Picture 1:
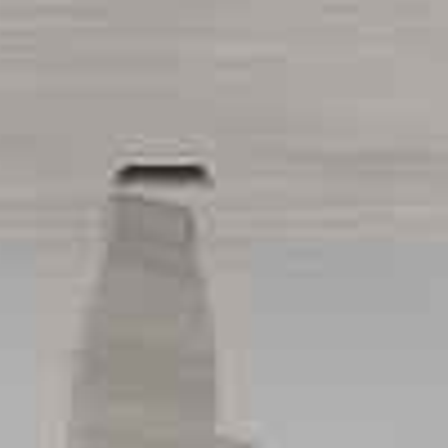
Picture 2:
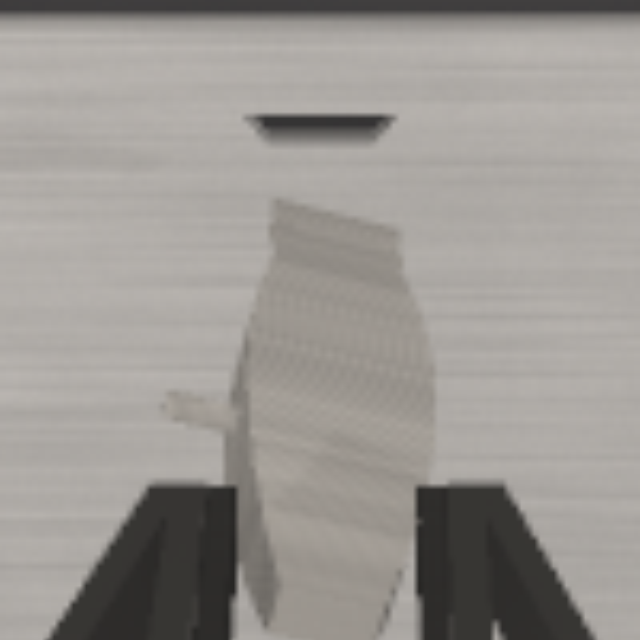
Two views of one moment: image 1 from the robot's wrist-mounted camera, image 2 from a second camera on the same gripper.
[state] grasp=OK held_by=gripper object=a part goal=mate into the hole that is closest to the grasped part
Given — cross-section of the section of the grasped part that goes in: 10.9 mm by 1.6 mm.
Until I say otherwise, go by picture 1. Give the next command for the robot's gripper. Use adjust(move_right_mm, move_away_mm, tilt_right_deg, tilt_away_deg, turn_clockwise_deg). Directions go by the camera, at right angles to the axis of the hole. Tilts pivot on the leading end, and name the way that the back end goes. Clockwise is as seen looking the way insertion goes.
adjust(1.4, 2.2, 0, -7, -15)
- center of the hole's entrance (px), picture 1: (162, 176)
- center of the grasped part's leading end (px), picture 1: (150, 203)
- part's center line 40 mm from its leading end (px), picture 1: (142, 426)
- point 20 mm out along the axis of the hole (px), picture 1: (161, 254)
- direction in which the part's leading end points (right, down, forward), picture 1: [0.01, -0.56, 0.83]
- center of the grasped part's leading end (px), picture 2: (334, 221)
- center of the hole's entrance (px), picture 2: (320, 131)
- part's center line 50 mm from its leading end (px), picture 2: (327, 509)
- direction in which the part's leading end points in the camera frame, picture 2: [-0.01, -0.35, 0.94]
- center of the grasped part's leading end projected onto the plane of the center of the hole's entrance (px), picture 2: (336, 154)
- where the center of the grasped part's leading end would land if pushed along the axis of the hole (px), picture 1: (151, 159)
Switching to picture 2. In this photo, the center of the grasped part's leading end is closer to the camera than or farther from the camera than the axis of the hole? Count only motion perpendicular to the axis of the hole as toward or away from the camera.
farther
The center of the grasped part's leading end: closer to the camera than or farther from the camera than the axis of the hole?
farther
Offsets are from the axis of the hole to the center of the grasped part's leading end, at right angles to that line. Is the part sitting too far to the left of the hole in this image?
No
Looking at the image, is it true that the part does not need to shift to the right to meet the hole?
Yes
